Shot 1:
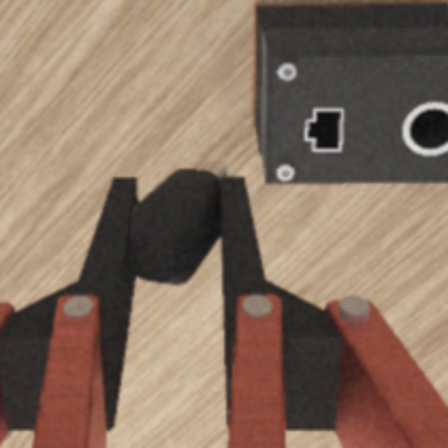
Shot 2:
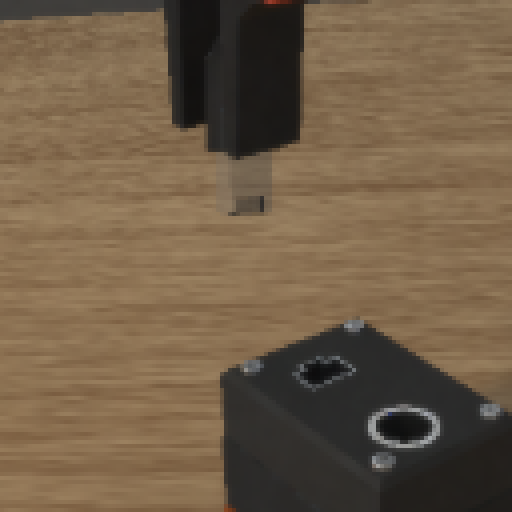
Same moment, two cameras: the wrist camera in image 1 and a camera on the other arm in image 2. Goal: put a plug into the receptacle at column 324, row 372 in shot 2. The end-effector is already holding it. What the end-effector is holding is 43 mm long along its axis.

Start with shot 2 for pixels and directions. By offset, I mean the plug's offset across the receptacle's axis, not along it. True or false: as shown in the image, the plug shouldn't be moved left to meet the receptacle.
True
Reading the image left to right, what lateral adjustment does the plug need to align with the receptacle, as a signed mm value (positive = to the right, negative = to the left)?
+18.0 mm
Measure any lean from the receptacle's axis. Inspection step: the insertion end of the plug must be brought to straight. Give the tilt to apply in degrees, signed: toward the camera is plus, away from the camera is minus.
-21°
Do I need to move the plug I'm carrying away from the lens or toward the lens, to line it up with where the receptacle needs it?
I need to move it toward the lens.
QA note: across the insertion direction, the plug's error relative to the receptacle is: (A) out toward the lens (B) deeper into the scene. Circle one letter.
B
